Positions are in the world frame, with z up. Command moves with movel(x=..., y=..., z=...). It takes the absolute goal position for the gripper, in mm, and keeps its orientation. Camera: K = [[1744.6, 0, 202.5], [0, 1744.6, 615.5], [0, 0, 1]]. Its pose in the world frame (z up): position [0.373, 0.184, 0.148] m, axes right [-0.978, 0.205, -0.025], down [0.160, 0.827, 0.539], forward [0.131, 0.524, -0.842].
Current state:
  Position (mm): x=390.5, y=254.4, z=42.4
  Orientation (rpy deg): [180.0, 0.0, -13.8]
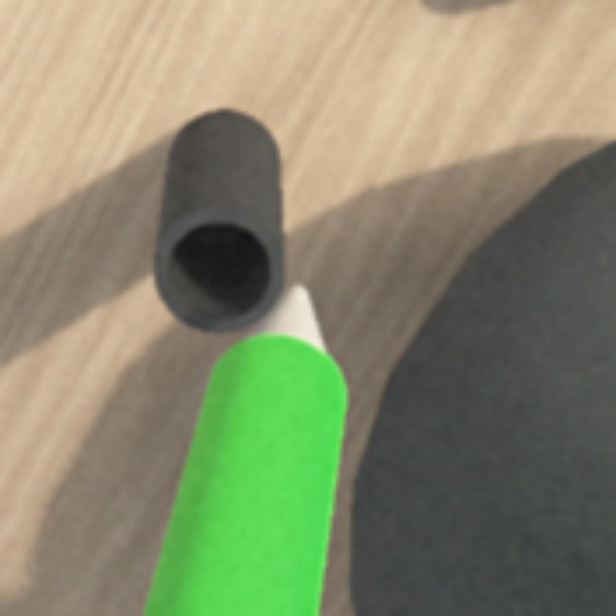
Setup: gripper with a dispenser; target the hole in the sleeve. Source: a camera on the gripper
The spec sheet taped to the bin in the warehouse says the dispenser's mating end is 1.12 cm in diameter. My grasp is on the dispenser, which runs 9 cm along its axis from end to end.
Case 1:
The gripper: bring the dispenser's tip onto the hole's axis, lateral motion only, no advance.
movel(x=399.0, y=253.4, z=42.4)
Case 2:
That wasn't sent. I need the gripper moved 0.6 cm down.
movel(x=390.5, y=254.4, z=36.4)
